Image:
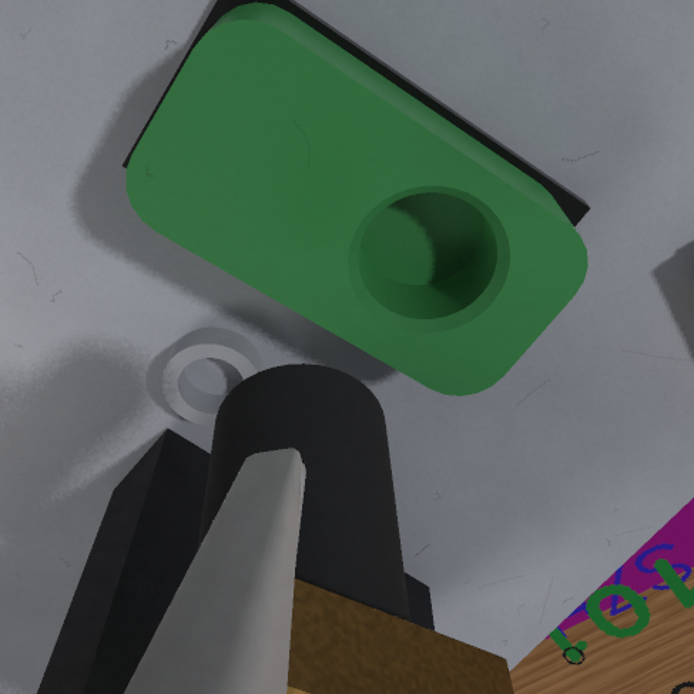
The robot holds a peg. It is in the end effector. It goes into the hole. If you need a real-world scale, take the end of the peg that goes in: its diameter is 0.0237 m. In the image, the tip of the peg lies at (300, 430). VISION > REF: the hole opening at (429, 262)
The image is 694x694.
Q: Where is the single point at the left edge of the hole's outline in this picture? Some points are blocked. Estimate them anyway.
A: (358, 268)

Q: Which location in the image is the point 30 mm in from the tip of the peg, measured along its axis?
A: (299, 627)

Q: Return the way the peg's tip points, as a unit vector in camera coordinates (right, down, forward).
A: [-0.06, -0.52, 0.85]

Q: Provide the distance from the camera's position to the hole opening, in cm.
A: 15.0 cm

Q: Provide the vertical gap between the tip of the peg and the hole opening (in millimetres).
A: 44.8 mm

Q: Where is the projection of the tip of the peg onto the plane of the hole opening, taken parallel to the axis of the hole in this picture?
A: (311, 286)

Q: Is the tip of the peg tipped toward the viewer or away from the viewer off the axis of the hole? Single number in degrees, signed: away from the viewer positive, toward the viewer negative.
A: -6.7

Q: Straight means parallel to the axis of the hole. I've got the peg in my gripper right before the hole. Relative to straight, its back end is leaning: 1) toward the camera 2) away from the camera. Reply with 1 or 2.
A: 2

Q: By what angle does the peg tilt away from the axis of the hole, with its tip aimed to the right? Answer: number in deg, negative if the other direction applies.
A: -1.5

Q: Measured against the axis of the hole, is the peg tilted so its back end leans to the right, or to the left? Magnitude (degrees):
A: right, 1.5 degrees

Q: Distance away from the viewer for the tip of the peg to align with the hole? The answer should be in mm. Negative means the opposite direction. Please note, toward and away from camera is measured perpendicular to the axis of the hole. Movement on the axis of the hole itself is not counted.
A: -3.0

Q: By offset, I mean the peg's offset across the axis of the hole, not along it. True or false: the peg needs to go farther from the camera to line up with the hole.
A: False

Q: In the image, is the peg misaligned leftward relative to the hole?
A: Yes
